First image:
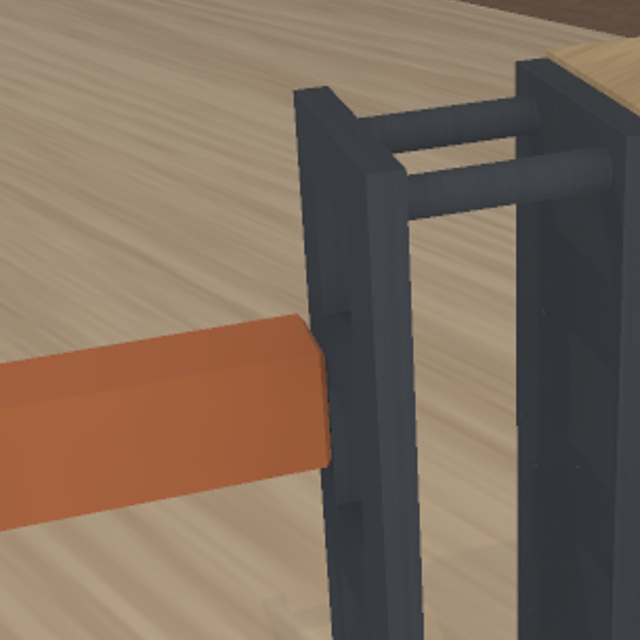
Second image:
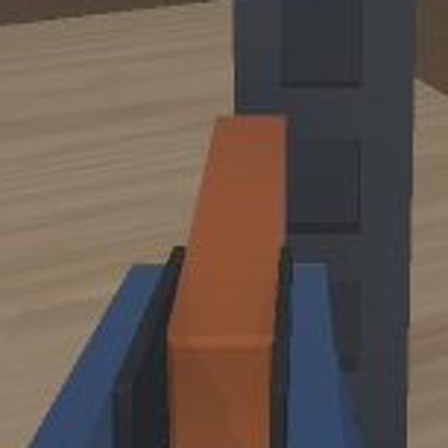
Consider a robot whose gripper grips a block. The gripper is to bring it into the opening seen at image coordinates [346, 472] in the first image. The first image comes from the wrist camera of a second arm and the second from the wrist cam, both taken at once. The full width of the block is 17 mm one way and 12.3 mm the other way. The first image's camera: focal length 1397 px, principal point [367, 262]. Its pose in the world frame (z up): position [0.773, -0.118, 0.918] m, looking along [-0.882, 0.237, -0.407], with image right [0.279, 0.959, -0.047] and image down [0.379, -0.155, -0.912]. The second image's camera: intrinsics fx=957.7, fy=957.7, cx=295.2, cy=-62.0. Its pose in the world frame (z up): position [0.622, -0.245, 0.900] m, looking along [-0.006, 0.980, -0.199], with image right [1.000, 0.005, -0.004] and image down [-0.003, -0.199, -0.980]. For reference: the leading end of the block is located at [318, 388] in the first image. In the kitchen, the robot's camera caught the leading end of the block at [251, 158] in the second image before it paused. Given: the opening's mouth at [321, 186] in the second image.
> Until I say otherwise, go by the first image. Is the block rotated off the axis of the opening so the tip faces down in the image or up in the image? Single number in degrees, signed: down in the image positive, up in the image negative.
0
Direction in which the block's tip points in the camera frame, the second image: [0.01, -0.20, 0.98]
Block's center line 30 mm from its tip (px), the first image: [92, 429]
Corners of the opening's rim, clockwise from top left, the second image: [281, 138], [360, 138], [359, 234], [282, 234]
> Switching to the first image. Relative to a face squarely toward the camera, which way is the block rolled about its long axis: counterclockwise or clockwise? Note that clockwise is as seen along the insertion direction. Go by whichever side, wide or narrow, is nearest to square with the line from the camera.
Clockwise
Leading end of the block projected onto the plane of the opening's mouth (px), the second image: [251, 158]
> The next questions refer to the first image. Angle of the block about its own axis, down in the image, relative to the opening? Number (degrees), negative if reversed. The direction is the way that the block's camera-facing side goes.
0
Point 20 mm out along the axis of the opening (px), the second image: [323, 242]
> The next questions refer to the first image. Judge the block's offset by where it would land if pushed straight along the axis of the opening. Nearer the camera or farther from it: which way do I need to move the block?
Nearer the camera.
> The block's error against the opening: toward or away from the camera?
Away
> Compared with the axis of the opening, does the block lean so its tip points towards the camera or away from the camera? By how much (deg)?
0°
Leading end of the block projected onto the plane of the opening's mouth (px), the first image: [319, 388]
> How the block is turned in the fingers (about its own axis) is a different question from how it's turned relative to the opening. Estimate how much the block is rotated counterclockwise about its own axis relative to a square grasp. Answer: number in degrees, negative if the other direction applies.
0
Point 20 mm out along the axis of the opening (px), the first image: [191, 503]
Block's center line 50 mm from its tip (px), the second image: [232, 320]
